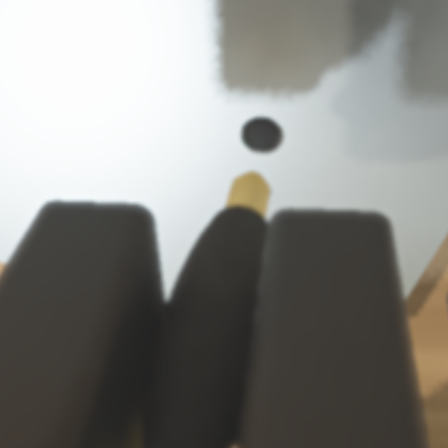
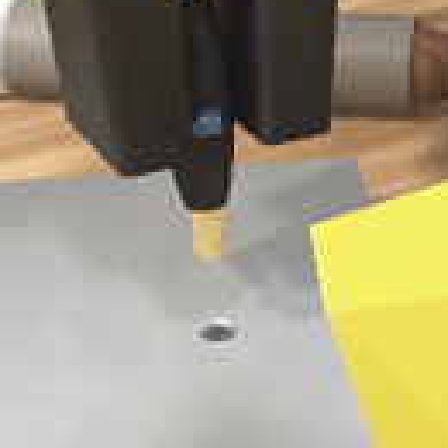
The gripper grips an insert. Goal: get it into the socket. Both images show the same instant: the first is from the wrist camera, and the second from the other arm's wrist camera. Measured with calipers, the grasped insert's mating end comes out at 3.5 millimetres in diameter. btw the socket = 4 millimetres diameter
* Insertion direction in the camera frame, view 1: [0.12, -0.69, 0.72]
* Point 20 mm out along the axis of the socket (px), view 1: [237, 273]
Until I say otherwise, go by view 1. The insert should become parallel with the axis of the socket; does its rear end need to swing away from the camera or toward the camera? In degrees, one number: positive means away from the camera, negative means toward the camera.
-0.3
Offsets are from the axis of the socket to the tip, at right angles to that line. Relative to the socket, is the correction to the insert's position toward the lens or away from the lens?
Away from the lens
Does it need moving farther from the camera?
Yes.
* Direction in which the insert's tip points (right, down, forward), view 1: [0.16, -0.68, 0.71]
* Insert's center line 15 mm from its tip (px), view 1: [223, 296]
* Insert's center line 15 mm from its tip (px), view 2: [199, 135]
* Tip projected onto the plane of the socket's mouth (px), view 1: [262, 125]
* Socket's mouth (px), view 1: [261, 135]
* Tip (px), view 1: [252, 181]
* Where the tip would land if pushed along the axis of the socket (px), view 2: [216, 327]
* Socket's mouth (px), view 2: [219, 332]
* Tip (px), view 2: [211, 256]
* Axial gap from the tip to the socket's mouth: 9.0 mm
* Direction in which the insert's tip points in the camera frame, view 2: [0.05, 0.91, 0.40]
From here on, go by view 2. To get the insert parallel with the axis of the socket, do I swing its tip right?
No
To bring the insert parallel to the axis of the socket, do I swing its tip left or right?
Left
